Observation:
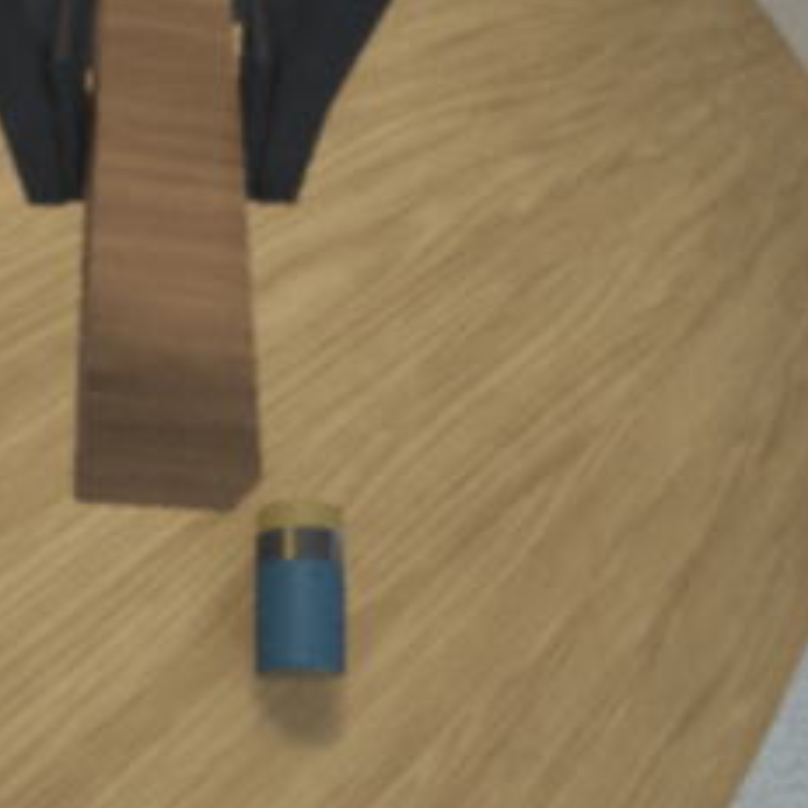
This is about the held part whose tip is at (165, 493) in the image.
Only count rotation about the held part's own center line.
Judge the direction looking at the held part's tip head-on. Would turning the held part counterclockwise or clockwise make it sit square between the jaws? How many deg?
counterclockwise, 12°
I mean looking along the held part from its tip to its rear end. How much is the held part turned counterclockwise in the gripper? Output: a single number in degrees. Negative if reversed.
-12
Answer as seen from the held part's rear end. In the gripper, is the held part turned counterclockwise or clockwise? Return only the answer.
counterclockwise
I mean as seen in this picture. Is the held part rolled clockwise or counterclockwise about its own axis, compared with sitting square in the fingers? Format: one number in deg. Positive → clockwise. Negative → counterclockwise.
12
